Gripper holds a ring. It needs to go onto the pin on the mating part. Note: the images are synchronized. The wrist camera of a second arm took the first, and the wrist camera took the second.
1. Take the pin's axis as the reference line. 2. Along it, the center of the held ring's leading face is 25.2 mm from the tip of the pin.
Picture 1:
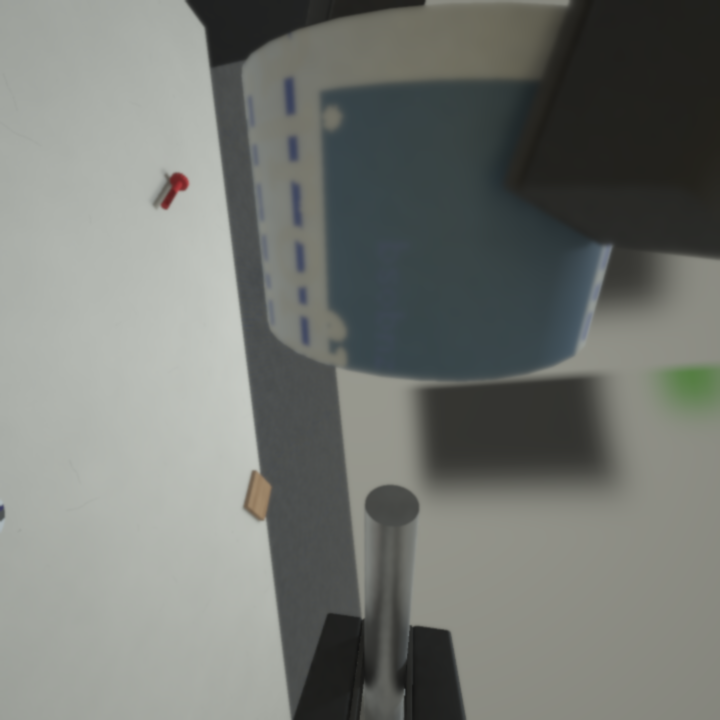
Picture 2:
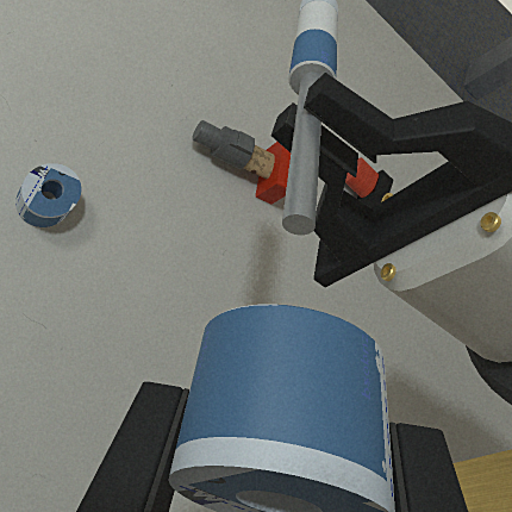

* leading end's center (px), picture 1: (418, 314)
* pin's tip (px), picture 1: (392, 504)
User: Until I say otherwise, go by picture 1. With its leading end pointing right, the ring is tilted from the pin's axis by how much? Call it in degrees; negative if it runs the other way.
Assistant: -0.2
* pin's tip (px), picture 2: (298, 225)
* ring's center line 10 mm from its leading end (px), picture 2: (285, 424)
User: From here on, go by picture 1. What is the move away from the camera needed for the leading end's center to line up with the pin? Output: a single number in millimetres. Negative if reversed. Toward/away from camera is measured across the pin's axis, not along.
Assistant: -0.3
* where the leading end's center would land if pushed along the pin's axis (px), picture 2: (302, 220)
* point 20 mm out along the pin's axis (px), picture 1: (398, 362)
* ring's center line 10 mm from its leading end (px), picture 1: (426, 205)
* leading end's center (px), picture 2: (291, 350)
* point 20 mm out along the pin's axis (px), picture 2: (289, 321)
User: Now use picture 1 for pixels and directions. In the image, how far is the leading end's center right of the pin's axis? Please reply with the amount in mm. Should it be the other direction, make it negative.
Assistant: 1.8
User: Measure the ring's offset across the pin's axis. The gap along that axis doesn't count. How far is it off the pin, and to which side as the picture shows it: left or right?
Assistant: 1.8 mm to the right
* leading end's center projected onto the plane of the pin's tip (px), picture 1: (406, 503)
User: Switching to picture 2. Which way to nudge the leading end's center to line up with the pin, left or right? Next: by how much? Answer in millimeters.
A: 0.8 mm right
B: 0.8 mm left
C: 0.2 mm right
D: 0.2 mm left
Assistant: B
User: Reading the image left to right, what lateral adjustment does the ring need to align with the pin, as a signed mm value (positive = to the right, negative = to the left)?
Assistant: -0.8 mm
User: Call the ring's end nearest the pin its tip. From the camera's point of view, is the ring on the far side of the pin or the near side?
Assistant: The near side
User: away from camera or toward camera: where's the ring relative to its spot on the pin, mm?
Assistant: toward camera, 1.7 mm
